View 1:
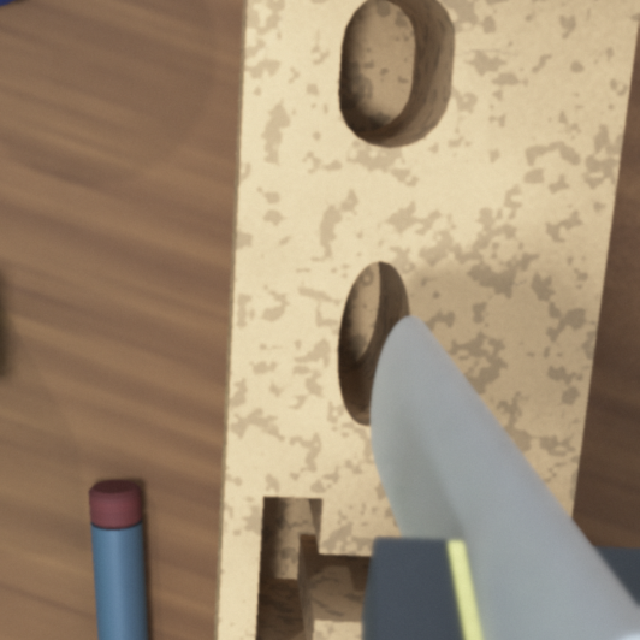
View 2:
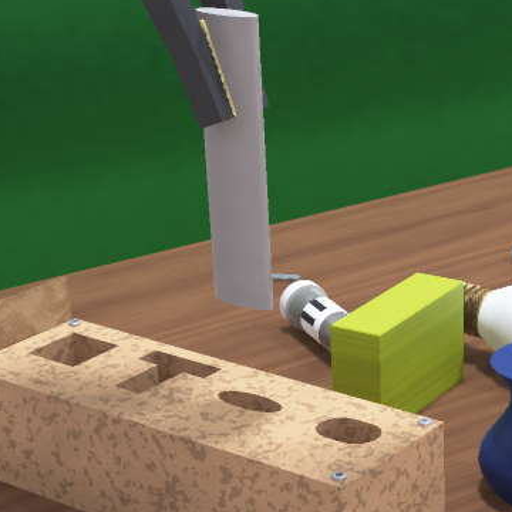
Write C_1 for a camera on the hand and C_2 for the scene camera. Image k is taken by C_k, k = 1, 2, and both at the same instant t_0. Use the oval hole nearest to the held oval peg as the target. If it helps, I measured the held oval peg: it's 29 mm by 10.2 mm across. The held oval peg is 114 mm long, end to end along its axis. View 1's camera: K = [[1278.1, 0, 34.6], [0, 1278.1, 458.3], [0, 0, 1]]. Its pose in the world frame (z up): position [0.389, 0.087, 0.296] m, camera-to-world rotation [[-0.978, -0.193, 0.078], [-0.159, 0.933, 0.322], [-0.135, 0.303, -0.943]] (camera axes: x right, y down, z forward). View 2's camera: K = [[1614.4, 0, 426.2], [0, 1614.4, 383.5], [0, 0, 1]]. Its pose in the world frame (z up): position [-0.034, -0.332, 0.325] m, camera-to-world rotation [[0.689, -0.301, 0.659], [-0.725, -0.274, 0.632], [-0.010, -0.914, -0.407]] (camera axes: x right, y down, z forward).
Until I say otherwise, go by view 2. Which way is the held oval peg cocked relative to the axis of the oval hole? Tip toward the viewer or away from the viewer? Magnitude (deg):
0°

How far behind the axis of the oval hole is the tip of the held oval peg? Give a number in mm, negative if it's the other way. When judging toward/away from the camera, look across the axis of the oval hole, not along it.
0.1

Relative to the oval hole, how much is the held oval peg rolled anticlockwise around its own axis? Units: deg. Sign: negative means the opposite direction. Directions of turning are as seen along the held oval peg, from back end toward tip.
0

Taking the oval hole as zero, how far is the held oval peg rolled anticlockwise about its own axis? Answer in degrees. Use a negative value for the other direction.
0

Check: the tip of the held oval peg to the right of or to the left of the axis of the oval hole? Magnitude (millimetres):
right, 0.1 mm
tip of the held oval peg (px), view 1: (403, 405)
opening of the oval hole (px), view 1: (373, 345)
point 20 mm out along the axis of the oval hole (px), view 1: (386, 370)
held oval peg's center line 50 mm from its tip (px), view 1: (460, 513)
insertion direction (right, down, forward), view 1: [0.14, -0.30, 0.94]
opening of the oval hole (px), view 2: (249, 401)
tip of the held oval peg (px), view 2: (244, 301)
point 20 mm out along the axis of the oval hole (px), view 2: (247, 356)
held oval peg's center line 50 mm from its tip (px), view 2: (236, 180)
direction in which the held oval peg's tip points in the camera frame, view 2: [0.01, 0.91, 0.41]
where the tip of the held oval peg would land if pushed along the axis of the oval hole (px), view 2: (250, 401)
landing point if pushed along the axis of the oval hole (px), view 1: (372, 345)
